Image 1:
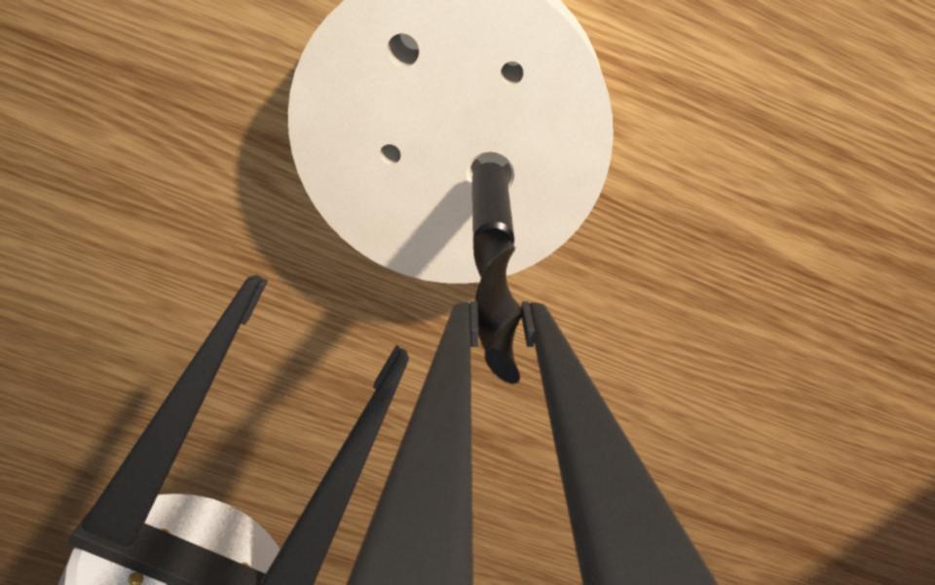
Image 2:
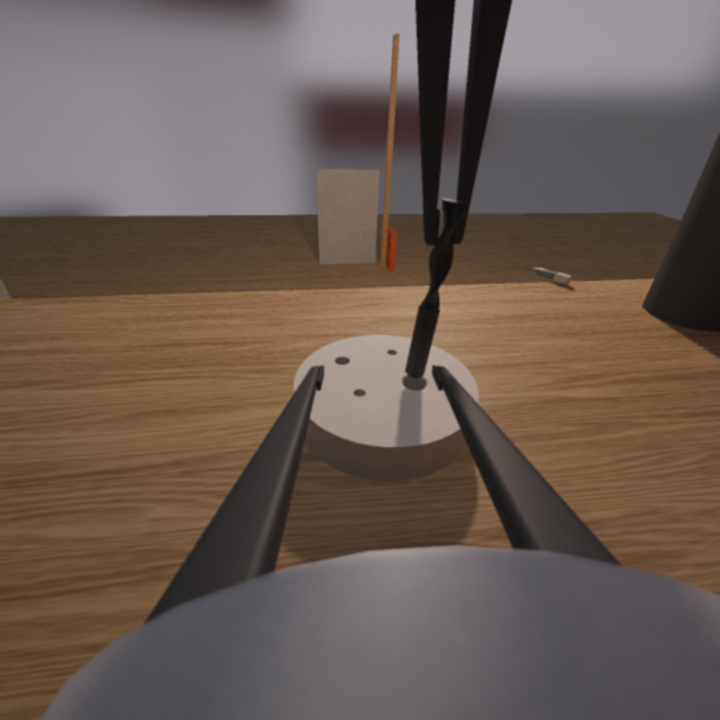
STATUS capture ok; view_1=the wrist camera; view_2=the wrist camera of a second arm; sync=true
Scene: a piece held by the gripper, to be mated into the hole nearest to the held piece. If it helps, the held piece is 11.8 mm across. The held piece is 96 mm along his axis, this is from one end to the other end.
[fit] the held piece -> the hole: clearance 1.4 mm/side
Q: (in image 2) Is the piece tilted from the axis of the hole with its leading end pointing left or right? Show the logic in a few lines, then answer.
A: Leading end at [414, 373]
50 mm back along its center line: [432, 294]
If it were straight, that would be at [424, 294]
The difference has a component of 8.5 px right
At about 1.96 px/mm, that's 8.5 / 1.96 = 4.3 mm
Its rear end leans asin(4.3 / 50) = 5° that way, so its leading end points left
Answer: Left

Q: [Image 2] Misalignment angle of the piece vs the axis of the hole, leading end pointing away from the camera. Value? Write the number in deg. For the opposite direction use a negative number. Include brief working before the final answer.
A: If it were straight, the piece would be seen about 55° from end-on
It's seen about 57° from end-on
Its rear end leans 57 - 55 = 2° farther from the camera, so its leading end points closer to the camera
Answer: -2

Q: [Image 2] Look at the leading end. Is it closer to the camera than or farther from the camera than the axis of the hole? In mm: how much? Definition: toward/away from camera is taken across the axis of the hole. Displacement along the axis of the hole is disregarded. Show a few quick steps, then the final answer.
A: Image 2: leading end at [414, 373], hole at [414, 382]
Image 1: leading end at [489, 177], hole at [490, 174]
Let g be the gap along the axis, d the offset away from image 2's camera, and s the offset to the right in image 2
s ≈ -0.9 mm
In image 2 it looks 5.0 mm out along the axis: 0.81 g + 0.59 d = 5.0
In image 1 it looks 0.8 mm out along the axis: 0.39 g - 0.77 d + 0.51 s = 0.8
Solving: g = 5.4 mm, d = 1.1 mm
Answer: Farther, 1.1 mm
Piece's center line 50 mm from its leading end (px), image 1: [494, 255]
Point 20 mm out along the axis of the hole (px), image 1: [486, 199]
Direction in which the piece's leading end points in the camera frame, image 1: [0.00, -0.56, 0.83]
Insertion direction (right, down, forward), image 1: [0.09, -0.54, 0.84]
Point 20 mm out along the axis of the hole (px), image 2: [418, 353]
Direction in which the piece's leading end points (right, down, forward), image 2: [-0.11, 0.84, 0.53]
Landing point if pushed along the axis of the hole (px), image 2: [413, 380]
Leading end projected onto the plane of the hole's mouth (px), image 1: [490, 171]

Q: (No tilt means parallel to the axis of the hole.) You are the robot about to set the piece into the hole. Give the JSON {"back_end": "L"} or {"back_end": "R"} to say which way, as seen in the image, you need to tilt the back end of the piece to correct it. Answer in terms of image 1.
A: {"back_end": "L"}
